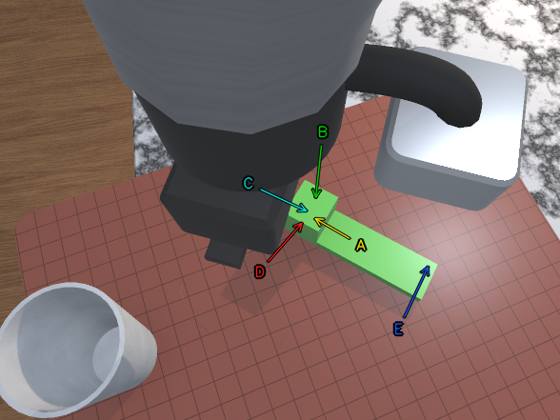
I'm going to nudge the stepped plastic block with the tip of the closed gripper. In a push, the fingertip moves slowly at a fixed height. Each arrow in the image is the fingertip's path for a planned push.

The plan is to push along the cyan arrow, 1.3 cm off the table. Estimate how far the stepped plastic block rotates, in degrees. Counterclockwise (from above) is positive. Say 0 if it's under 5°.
0
